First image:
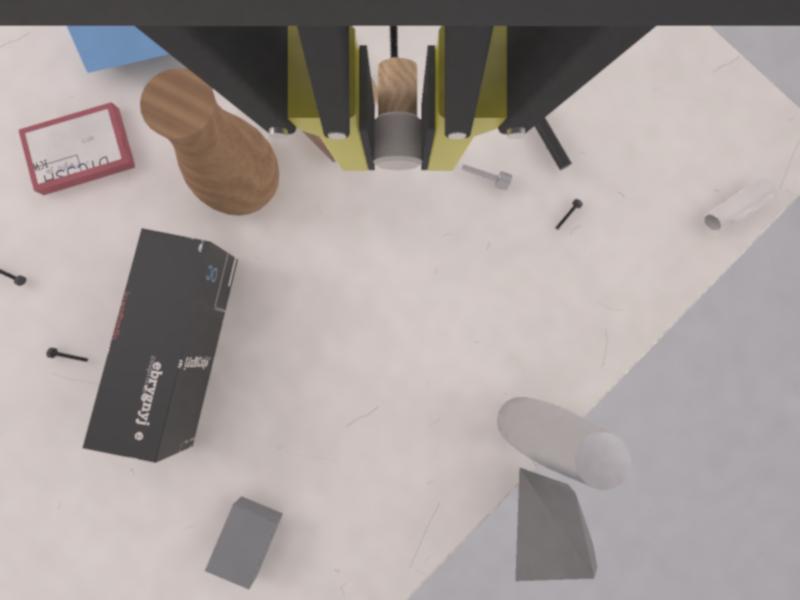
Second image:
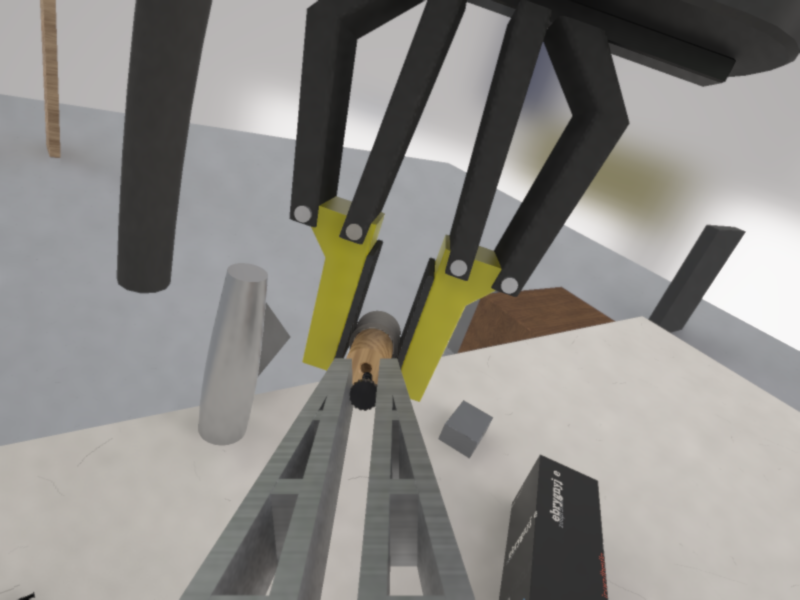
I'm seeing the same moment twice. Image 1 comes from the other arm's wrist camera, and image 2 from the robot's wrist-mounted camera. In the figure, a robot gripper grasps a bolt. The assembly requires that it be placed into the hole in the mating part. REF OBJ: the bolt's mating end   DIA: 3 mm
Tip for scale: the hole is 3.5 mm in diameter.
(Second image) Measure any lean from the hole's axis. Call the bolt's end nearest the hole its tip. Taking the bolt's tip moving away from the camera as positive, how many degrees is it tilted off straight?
17°

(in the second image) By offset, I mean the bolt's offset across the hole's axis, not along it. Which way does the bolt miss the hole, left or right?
right

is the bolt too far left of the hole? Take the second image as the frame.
no

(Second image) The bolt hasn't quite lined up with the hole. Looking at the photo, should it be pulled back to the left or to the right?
It should be pulled back to the left.
